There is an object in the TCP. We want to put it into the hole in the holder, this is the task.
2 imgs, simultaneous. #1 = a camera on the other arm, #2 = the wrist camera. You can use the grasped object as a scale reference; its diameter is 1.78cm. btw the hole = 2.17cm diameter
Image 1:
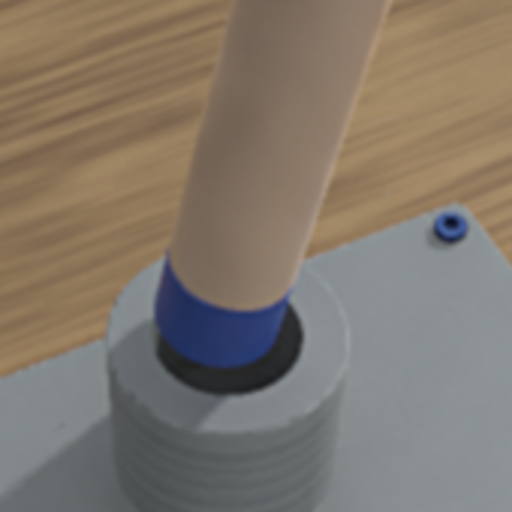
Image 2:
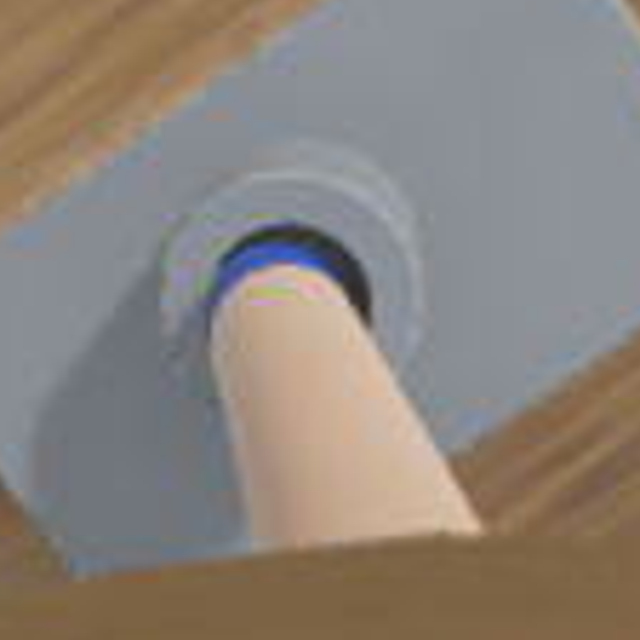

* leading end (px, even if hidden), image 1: (214, 320)
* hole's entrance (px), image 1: (227, 335)
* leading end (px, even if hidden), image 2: (273, 310)
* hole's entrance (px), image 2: (289, 304)
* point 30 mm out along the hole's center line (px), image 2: (270, 373)
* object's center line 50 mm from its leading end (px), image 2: (321, 431)
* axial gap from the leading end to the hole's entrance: 3.1 mm
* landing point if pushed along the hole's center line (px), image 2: (275, 304)
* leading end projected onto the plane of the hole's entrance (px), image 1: (214, 333)

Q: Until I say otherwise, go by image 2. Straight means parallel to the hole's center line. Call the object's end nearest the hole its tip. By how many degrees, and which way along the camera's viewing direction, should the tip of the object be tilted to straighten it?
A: 4° toward the camera

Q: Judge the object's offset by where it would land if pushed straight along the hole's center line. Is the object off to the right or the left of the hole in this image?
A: The left

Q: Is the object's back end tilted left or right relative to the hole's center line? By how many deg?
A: right, 10°

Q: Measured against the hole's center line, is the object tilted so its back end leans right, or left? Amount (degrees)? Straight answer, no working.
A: right, 10°
